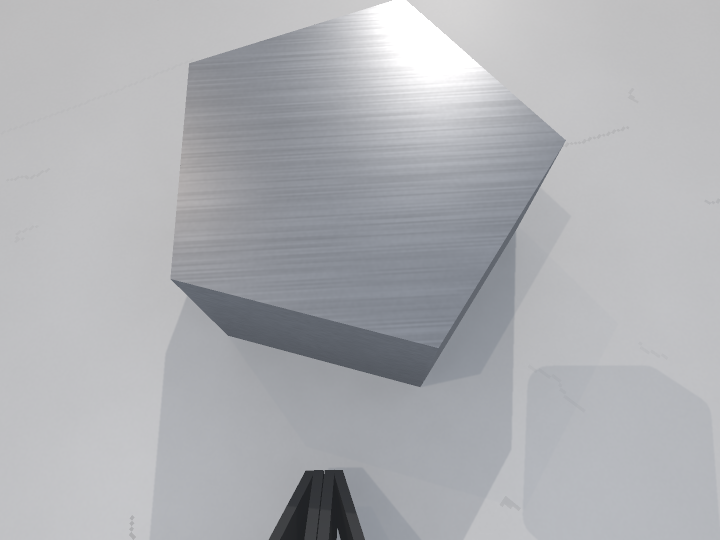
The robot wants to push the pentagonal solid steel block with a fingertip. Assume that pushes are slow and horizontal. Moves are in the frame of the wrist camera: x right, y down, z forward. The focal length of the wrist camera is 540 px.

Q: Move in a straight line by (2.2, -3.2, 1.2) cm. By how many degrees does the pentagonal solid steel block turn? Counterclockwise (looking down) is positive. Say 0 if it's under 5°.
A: 18

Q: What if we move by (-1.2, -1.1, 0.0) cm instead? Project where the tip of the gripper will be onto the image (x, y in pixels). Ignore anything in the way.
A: (265, 440)

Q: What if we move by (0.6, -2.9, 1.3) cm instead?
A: (357, 341)

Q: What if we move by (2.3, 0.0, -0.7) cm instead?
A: (445, 511)
